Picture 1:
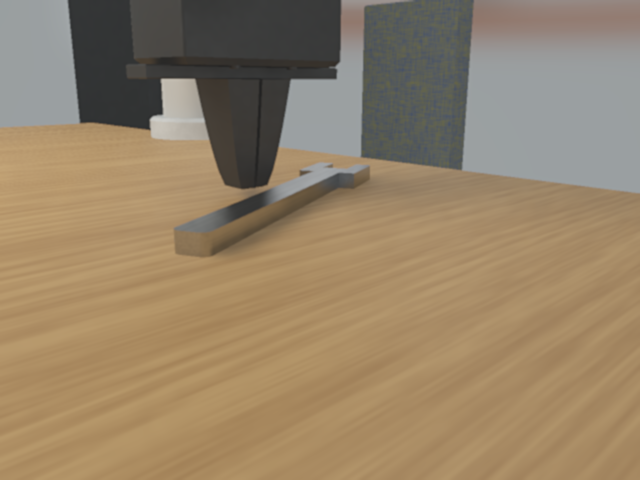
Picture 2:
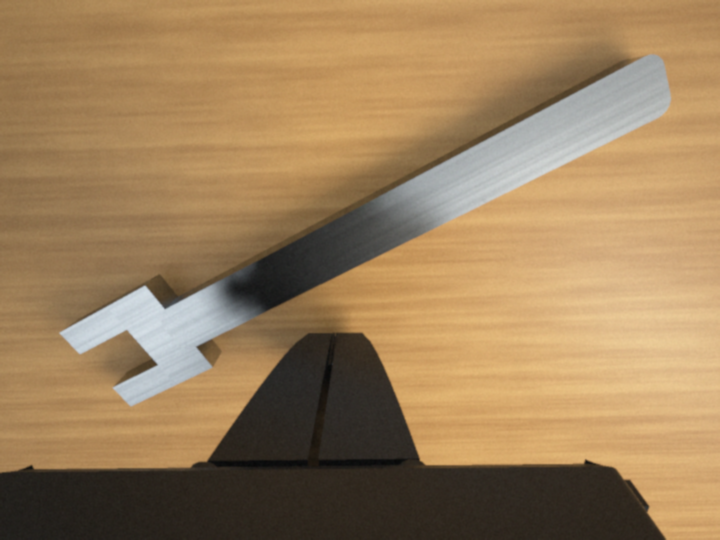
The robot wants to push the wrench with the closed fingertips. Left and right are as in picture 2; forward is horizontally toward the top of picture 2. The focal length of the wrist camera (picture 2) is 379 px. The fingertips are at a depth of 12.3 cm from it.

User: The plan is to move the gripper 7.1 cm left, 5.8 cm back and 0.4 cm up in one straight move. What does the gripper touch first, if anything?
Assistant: Nothing

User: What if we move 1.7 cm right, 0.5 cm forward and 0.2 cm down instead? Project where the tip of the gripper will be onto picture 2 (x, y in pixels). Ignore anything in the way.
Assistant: (389, 332)

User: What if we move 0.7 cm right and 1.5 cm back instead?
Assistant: (357, 388)

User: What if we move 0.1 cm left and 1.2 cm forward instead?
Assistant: (333, 318)
